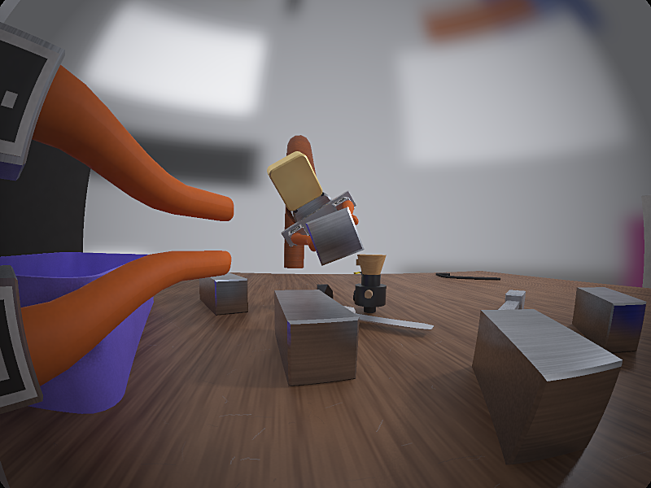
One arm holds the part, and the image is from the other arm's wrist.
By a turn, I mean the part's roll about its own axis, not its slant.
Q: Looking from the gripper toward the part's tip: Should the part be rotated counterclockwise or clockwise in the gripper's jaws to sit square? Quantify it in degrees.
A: 12 degrees clockwise
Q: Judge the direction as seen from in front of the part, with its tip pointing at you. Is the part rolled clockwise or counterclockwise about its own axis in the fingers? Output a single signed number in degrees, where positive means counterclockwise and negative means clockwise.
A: -12
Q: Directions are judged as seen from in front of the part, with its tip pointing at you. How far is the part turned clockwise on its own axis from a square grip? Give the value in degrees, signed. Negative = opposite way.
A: +12
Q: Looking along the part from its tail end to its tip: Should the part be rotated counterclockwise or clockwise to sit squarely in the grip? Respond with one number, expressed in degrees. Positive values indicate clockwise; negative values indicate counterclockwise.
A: +12
